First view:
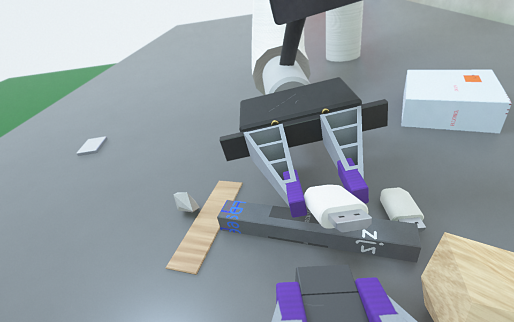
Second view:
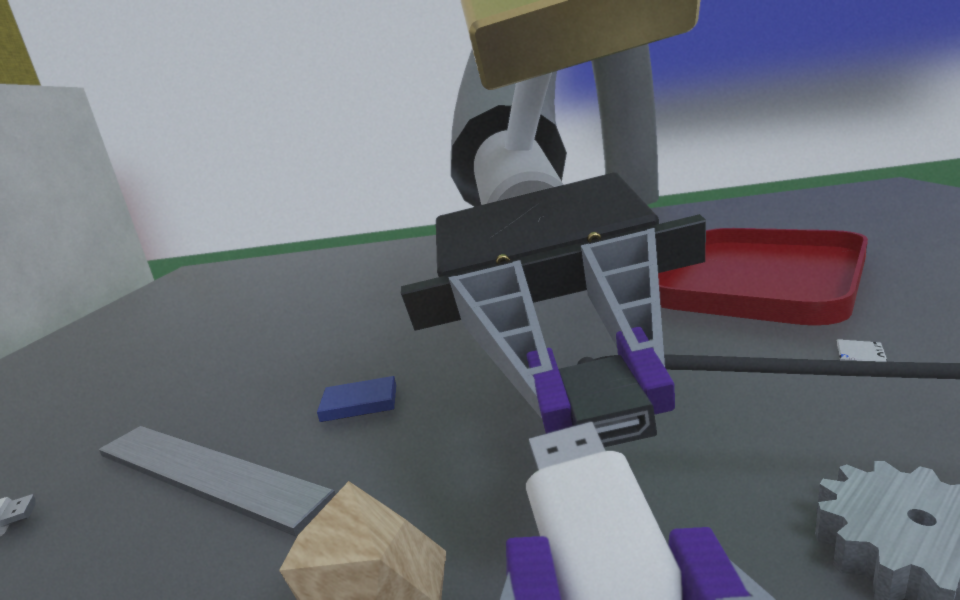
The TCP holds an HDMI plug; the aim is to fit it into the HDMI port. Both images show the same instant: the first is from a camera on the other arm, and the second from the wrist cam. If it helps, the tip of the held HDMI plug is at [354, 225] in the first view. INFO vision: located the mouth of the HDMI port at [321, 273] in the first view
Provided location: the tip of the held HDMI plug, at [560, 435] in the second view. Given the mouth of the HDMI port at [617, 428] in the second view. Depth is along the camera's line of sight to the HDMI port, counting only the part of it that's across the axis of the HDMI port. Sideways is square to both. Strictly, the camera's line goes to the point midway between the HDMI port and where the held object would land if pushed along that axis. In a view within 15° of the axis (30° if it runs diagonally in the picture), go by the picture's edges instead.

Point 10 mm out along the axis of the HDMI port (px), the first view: [315, 250]
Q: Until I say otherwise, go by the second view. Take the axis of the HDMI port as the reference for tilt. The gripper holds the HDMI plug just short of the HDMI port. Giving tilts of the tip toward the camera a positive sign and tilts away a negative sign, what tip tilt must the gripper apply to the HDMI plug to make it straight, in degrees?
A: -21°
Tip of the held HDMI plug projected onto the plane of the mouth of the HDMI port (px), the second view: [551, 405]
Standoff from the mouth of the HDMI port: 12.2 mm
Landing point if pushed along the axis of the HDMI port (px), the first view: [366, 252]
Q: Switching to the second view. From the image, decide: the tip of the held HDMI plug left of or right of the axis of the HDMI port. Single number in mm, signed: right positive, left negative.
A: -12.5
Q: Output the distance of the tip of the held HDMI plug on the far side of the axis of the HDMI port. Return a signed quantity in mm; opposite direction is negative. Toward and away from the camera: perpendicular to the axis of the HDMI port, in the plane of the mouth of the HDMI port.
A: -12.6
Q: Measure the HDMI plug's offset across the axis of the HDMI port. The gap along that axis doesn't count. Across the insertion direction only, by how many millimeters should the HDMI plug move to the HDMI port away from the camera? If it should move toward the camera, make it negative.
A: +12.6 mm
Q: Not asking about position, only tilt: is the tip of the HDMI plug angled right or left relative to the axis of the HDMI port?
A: Left
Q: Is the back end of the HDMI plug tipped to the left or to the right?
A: right
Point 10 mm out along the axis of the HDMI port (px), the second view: [629, 454]
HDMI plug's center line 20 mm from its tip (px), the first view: [334, 206]
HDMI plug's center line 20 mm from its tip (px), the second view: [594, 523]
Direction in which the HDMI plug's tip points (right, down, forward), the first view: [0.11, 0.22, -0.97]
